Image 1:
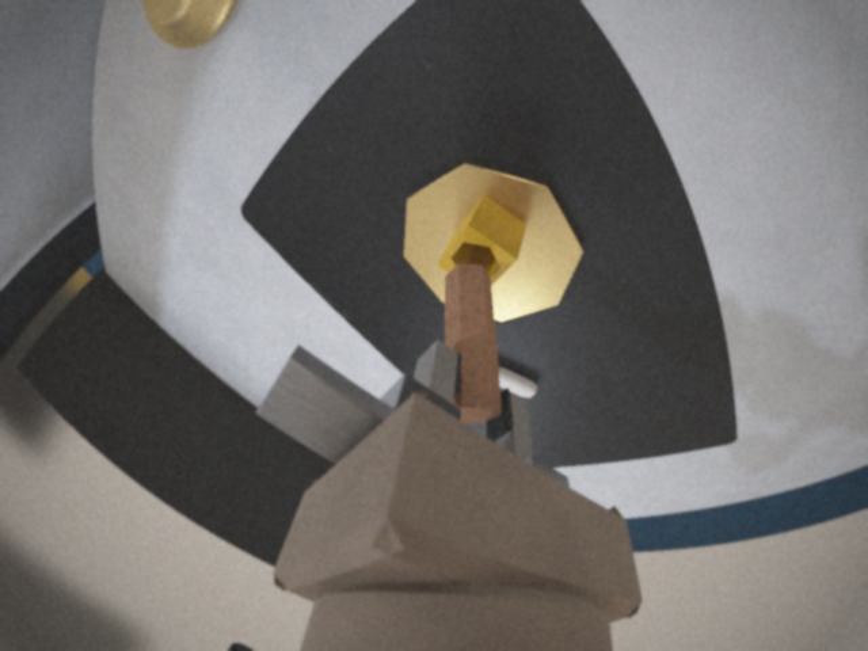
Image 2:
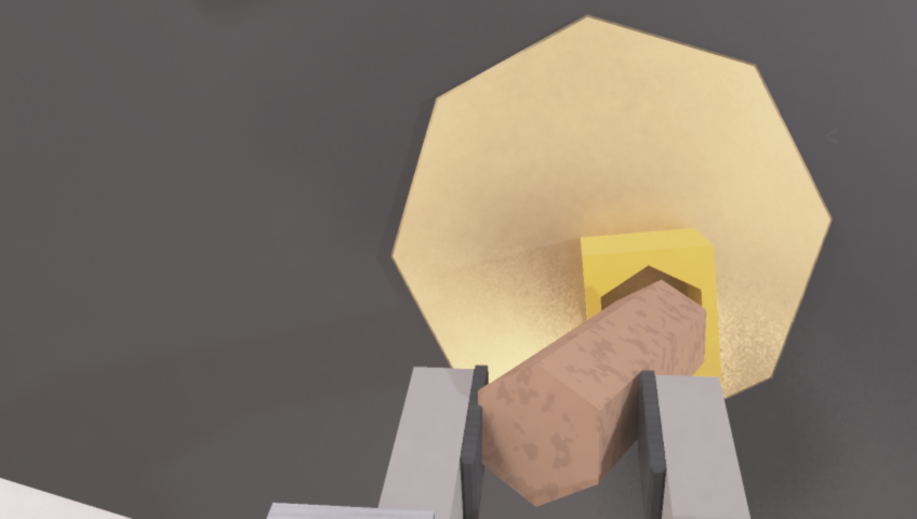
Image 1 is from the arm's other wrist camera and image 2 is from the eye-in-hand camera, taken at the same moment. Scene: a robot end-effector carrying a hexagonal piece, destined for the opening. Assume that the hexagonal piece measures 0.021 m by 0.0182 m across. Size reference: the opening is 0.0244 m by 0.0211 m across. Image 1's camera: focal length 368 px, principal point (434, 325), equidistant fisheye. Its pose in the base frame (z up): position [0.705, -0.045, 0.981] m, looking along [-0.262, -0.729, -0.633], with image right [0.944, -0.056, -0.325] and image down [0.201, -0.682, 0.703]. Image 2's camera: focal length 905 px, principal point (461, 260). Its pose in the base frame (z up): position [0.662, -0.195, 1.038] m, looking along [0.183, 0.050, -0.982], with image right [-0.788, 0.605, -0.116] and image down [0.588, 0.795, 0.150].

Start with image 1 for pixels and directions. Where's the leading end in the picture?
(467, 277)

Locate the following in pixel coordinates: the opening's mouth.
(475, 262)

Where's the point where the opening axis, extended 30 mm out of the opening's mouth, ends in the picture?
(457, 304)

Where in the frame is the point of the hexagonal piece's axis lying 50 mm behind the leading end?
(472, 380)

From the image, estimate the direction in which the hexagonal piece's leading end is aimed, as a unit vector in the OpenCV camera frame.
[0.01, -0.85, 0.53]

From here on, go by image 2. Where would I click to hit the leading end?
(659, 330)

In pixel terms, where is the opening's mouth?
(652, 321)

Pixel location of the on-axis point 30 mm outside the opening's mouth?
(667, 357)

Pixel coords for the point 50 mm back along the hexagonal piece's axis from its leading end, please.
(571, 406)

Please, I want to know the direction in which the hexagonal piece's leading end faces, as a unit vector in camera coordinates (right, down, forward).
[0.46, -0.16, 0.87]

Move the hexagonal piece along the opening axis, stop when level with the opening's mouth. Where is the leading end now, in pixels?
(654, 318)

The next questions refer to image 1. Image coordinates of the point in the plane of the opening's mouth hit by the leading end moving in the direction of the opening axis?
(474, 262)

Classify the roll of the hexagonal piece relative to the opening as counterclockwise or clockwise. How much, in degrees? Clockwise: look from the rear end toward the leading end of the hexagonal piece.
clockwise, 6°

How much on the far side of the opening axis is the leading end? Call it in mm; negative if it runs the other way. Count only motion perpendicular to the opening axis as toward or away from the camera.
0

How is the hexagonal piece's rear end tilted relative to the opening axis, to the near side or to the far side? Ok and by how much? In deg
far side, 6°

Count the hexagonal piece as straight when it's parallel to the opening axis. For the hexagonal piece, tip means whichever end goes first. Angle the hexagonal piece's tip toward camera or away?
away
